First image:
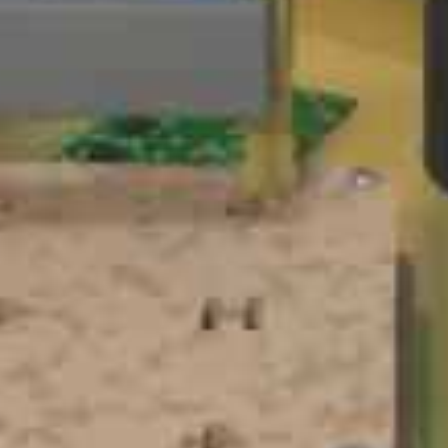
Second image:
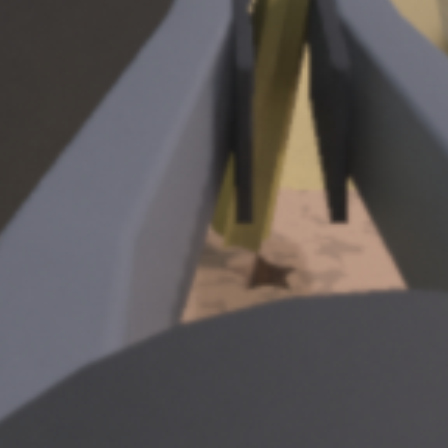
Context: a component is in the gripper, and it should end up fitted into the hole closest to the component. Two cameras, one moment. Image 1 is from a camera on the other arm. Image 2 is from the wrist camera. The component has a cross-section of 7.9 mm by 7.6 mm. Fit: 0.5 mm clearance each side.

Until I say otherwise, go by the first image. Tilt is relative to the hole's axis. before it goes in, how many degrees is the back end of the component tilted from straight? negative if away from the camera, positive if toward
+6.1°
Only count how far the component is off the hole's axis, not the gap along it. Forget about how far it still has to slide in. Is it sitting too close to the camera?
No
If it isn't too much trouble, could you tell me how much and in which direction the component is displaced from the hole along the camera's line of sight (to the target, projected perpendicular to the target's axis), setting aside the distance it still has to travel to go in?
2.4 mm away from the camera
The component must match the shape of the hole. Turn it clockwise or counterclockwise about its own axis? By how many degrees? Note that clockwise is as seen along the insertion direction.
Counterclockwise, 7.2 deg
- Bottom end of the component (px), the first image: (270, 184)
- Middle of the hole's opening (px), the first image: (247, 207)
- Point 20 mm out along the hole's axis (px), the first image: (242, 97)
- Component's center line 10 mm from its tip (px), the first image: (267, 133)
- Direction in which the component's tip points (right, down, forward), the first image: [-0.01, 0.75, 0.66]
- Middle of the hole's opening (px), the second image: (263, 273)
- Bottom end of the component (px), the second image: (240, 238)
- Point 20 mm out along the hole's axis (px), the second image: (274, 127)
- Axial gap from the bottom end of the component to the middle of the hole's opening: 2.9 mm
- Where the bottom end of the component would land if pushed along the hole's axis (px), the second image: (238, 259)
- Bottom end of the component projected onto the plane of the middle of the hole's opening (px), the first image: (271, 199)
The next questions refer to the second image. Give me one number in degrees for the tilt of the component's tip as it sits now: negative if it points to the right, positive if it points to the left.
+6.2°
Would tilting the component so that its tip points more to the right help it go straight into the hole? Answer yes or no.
yes
